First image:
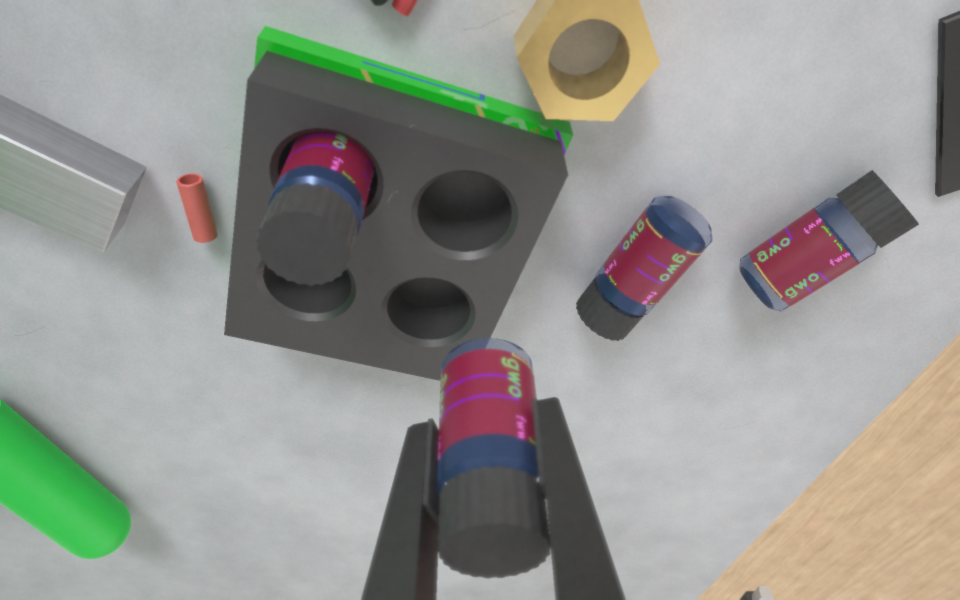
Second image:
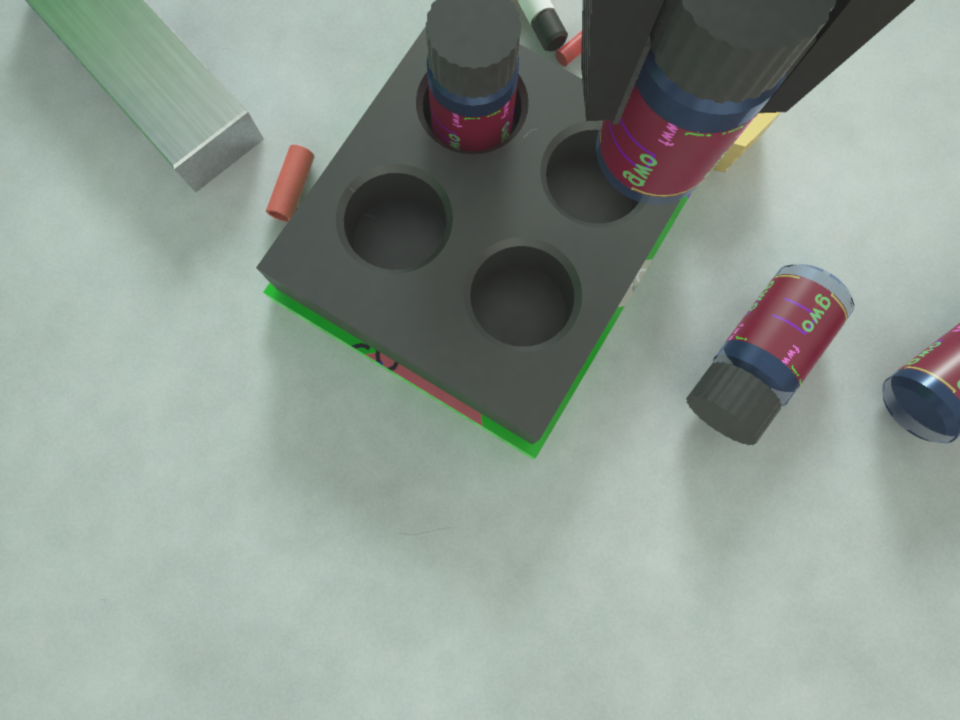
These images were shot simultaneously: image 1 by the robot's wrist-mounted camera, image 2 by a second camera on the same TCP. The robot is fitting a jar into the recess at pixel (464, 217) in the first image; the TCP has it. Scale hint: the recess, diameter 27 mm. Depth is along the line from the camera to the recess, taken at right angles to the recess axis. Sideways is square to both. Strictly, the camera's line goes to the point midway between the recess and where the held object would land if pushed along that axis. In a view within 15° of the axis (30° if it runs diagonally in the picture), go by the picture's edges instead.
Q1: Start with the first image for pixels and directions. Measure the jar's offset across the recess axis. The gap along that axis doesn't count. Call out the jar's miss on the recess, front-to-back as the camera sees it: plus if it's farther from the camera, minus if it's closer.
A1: +15.6 mm
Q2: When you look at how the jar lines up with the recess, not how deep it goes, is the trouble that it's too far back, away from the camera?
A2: Yes
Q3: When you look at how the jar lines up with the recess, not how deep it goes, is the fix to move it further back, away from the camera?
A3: No
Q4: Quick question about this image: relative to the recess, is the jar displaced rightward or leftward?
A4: It's displaced rightward.
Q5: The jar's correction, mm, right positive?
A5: -5.8 mm
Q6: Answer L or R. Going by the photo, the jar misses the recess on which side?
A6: R
